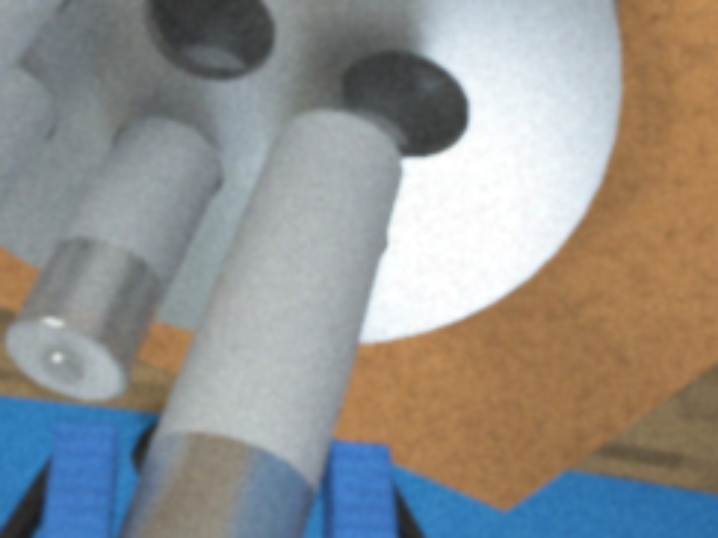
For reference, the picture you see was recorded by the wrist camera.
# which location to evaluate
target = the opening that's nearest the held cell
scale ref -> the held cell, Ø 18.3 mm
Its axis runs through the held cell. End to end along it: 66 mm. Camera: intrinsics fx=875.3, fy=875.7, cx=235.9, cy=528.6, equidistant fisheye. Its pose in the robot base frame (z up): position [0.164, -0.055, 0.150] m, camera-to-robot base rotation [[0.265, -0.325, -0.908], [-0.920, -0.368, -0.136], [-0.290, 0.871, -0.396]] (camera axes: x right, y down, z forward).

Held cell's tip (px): (338, 161)
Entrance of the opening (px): (403, 107)
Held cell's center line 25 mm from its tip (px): (291, 299)
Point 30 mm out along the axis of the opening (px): (360, 252)
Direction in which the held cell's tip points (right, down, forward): [0.29, -0.89, 0.36]
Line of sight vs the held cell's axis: 44°
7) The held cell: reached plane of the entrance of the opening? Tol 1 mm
No
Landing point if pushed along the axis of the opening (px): (355, 114)
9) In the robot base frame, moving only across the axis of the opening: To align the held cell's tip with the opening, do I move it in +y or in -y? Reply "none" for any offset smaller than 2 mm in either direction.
-y
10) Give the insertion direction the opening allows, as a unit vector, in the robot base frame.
[0.00, 0.00, -1.00]
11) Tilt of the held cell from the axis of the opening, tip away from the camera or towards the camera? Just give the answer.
Towards
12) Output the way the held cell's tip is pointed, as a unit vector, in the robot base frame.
[0.04, 0.01, -1.00]
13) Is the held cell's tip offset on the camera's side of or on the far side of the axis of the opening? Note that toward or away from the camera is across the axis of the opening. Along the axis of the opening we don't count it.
Far side
